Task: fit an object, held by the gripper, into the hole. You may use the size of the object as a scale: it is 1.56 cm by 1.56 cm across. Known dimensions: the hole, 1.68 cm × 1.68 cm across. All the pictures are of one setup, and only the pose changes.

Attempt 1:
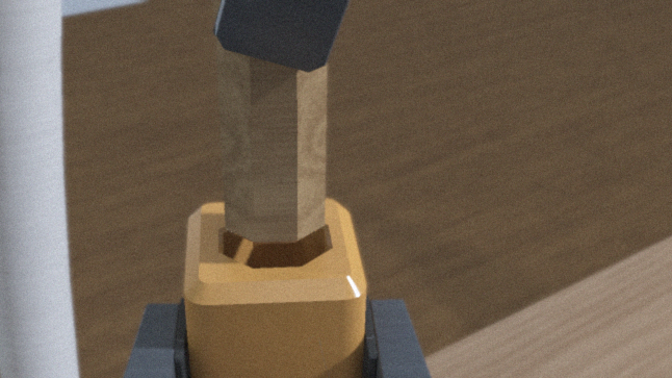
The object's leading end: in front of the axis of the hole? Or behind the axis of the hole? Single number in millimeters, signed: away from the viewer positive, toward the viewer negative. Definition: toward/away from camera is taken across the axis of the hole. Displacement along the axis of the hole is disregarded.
0.0

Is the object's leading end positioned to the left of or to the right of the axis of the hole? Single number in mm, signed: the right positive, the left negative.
0.0

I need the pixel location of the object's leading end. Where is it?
(274, 221)

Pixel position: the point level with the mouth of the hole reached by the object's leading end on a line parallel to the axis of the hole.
(274, 238)

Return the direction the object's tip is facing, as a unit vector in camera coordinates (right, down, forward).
[0.04, 0.83, 0.55]

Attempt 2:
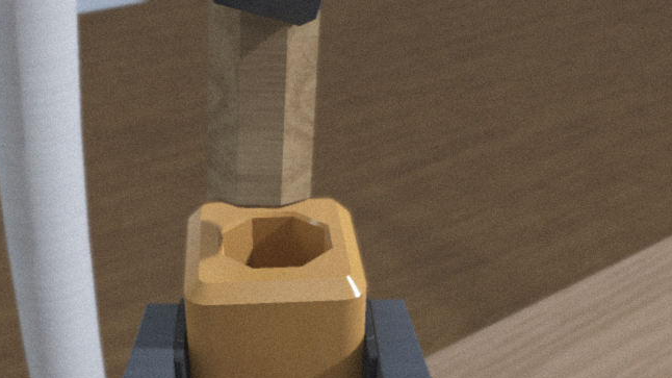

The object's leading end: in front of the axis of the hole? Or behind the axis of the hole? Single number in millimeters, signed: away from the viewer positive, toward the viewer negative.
-2.3

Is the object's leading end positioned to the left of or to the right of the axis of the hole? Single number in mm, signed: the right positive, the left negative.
-2.4

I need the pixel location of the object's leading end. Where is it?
(258, 194)

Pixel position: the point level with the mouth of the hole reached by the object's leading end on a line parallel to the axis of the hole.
(259, 246)

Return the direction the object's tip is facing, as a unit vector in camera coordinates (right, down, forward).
[-0.02, 0.92, 0.39]

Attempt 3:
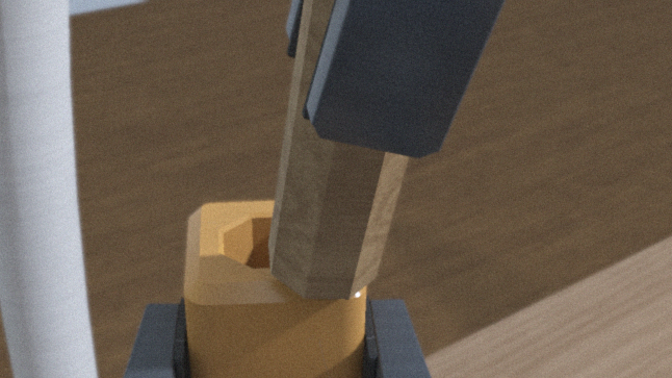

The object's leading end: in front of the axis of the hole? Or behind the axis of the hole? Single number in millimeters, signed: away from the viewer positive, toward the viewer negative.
-11.7

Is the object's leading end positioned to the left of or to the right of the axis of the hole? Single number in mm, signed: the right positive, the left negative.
7.1

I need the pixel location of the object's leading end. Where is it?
(320, 263)

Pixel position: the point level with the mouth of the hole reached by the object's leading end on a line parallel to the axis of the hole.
(320, 276)

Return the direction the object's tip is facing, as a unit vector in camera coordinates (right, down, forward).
[-0.08, 0.67, 0.74]

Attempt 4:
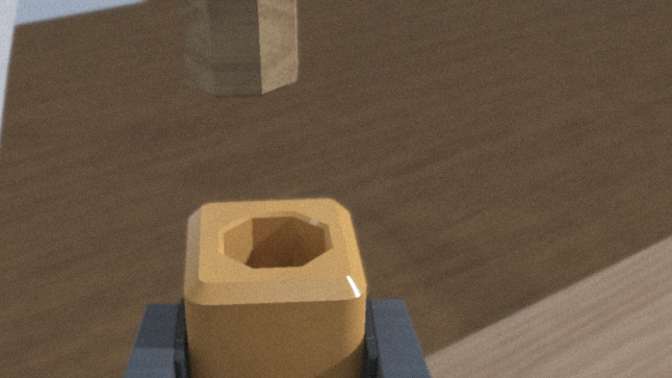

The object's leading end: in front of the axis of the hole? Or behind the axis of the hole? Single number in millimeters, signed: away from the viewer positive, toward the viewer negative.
-2.2

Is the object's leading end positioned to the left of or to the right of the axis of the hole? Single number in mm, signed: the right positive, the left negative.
-4.1

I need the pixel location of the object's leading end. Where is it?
(243, 78)

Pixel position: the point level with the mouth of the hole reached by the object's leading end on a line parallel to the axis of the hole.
(249, 246)

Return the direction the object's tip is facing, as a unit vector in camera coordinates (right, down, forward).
[0.06, 0.82, 0.57]

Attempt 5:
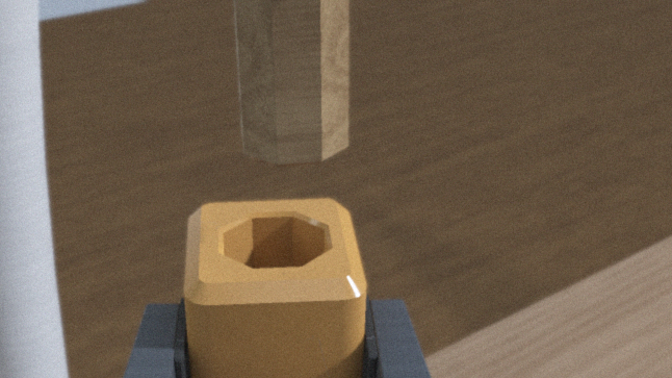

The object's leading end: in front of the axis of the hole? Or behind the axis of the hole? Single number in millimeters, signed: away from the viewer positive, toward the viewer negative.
0.2

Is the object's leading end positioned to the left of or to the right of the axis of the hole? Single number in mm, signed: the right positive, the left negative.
3.3

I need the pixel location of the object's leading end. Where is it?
(294, 146)

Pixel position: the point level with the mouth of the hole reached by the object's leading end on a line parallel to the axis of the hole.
(294, 237)

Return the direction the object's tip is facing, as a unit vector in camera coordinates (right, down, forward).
[0.06, 0.84, 0.54]

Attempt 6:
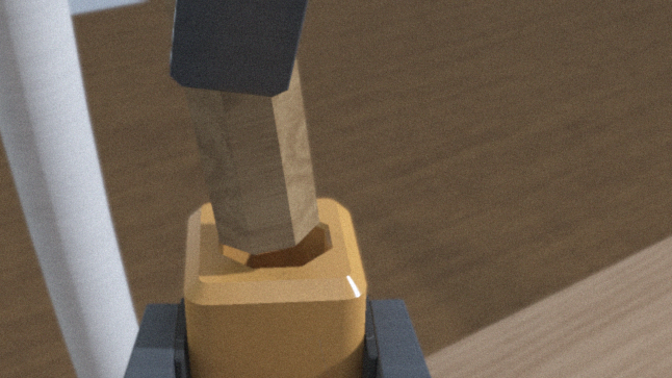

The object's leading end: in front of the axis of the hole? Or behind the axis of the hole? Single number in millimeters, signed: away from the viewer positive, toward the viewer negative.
-3.2

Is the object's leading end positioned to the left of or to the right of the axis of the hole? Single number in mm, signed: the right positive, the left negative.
-1.1

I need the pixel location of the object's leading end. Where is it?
(267, 224)

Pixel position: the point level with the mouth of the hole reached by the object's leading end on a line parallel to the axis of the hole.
(268, 248)

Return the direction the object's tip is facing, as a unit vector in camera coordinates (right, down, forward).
[0.17, 0.74, 0.65]

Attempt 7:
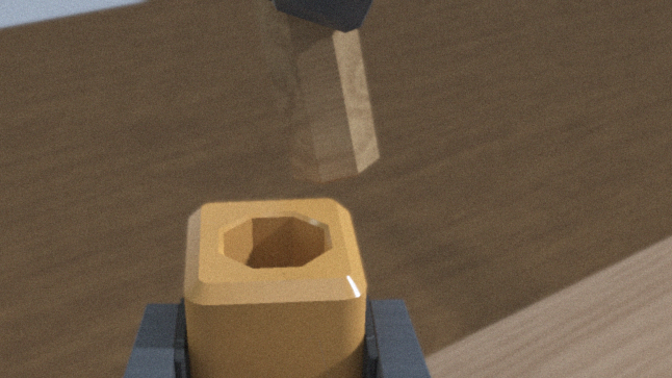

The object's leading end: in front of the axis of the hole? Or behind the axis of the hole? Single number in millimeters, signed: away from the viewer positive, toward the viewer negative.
24.2

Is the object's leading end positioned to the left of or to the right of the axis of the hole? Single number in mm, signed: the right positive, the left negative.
10.2

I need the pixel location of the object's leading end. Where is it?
(334, 164)

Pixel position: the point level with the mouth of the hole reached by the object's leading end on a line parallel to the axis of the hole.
(334, 172)

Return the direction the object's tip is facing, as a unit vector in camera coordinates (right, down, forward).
[0.23, 0.82, 0.52]

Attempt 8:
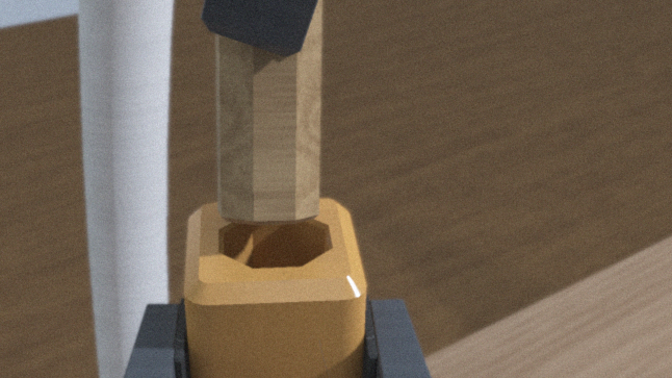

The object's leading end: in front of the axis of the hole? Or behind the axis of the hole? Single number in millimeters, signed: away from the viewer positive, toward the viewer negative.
1.5

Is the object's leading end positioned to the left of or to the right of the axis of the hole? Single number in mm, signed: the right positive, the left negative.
-1.1

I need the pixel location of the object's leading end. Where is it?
(267, 216)

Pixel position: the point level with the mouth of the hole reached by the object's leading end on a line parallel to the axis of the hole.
(268, 233)

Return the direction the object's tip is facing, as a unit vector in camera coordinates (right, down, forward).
[0.01, 0.97, 0.26]
